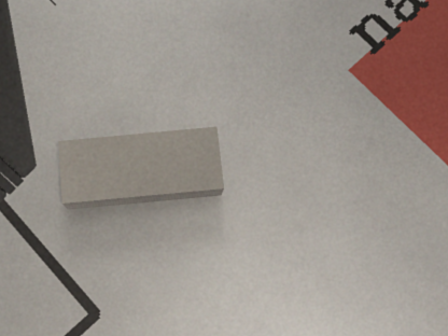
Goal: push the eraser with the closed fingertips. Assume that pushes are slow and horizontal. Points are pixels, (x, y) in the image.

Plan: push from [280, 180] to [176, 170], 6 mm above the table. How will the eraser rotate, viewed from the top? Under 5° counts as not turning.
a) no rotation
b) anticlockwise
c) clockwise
a
